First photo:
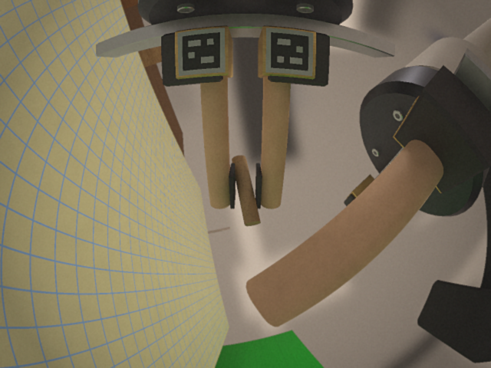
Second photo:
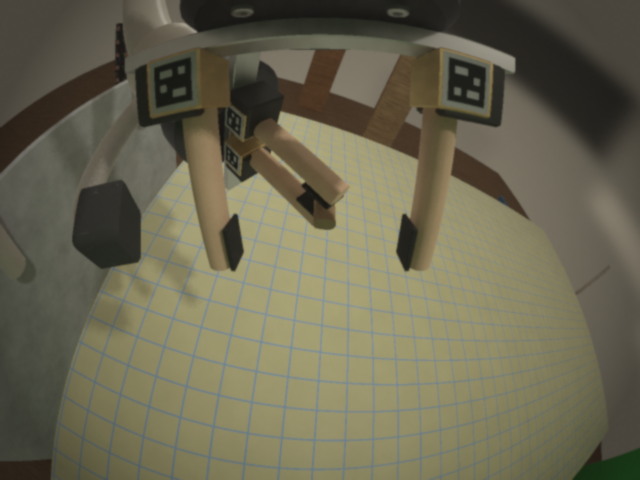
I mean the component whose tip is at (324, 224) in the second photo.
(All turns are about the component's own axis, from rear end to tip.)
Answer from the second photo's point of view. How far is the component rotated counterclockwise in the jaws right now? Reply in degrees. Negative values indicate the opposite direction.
10

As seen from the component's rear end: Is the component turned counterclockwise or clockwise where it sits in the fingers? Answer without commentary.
clockwise

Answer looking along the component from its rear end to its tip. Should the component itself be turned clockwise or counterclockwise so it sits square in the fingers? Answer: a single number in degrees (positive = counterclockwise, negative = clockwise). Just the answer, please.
10

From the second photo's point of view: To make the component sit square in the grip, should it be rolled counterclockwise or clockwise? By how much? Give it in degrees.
clockwise, 10 deg
